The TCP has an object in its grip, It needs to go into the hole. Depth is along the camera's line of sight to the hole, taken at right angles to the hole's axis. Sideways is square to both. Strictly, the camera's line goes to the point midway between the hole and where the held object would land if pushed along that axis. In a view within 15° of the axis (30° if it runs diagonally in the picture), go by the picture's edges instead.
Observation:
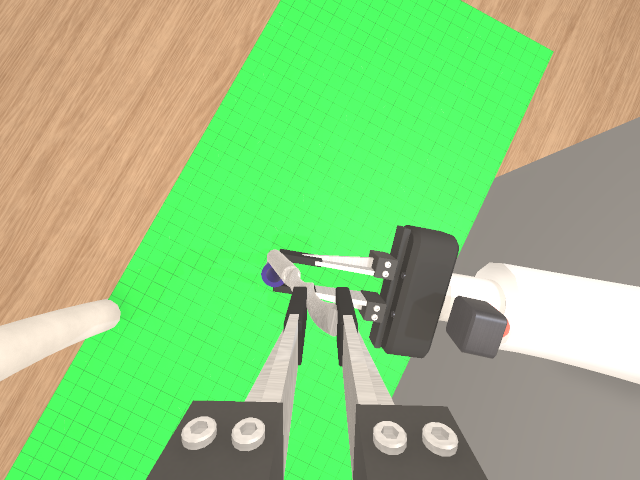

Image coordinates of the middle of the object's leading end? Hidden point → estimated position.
(274, 256)
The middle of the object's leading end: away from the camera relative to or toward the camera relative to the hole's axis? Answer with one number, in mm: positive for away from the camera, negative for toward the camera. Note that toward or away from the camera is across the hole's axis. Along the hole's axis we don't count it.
-13.6
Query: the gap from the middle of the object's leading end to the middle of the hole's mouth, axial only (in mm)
3.3 mm
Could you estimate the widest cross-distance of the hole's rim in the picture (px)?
16 px
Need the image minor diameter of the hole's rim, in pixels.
15 px
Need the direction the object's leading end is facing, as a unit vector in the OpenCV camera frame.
[-0.33, -0.16, 0.93]
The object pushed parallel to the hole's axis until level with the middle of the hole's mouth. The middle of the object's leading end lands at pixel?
(274, 255)
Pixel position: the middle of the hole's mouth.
(274, 274)
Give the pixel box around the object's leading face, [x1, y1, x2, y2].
[268, 250, 280, 262]
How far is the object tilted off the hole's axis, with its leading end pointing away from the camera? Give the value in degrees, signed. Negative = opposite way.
11
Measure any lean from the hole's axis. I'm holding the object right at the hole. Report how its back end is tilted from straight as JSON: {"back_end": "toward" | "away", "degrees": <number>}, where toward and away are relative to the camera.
{"back_end": "toward", "degrees": 11}
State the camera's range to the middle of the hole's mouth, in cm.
23.7 cm
